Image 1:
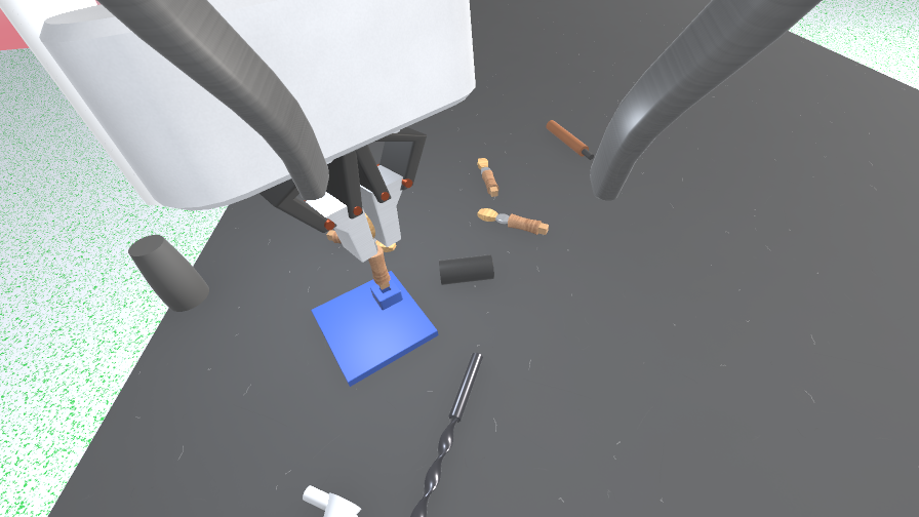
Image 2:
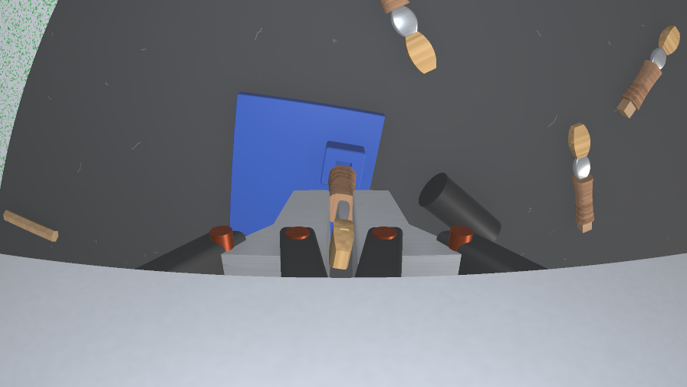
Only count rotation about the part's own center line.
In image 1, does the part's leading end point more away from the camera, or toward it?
away
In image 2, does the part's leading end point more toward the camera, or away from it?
away
